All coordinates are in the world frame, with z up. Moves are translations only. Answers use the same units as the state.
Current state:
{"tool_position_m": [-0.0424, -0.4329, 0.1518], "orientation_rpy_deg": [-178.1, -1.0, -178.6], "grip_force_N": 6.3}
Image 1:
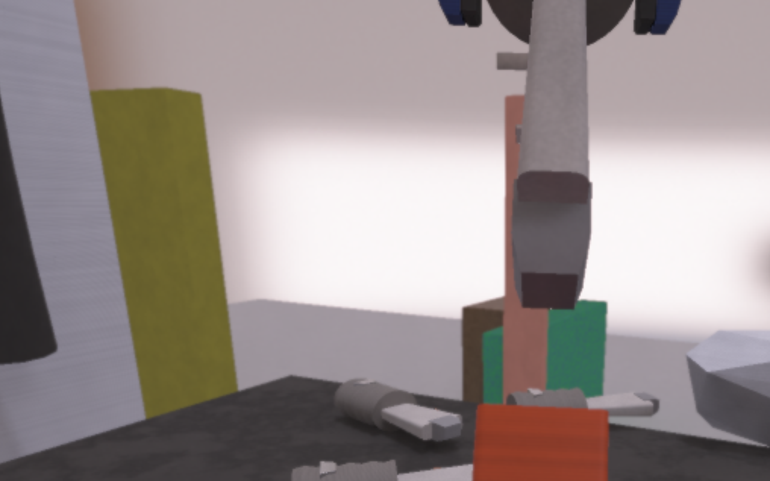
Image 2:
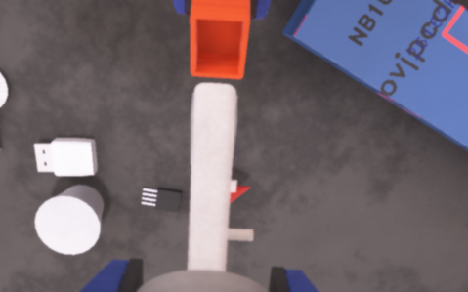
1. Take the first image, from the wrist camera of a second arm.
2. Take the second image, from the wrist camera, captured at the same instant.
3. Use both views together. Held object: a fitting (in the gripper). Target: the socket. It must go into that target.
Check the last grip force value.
6.3 N
